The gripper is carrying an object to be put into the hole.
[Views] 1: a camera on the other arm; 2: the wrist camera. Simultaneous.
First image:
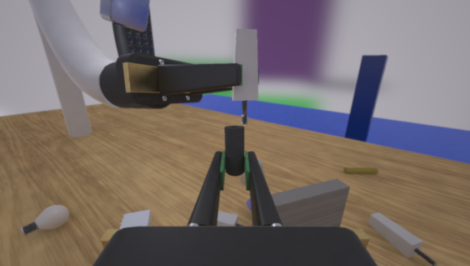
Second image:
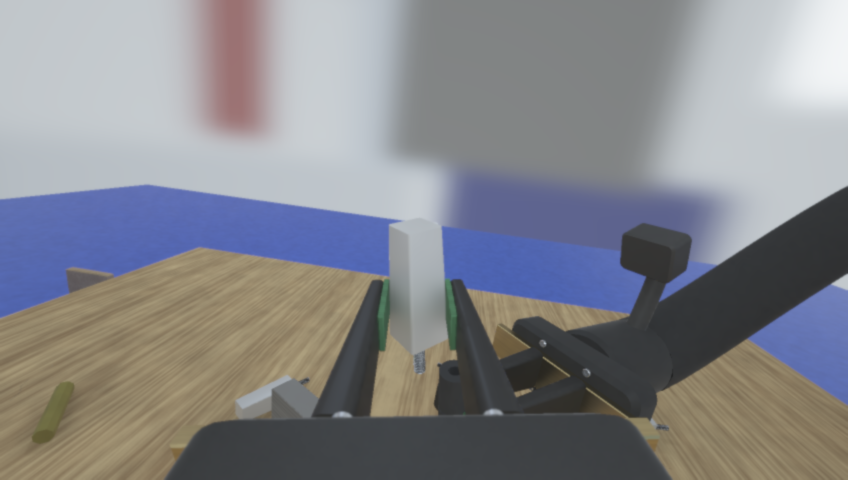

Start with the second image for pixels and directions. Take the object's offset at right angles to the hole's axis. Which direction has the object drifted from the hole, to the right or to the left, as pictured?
It has drifted to the left.

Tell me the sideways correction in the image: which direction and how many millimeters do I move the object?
Right, 17.8 mm
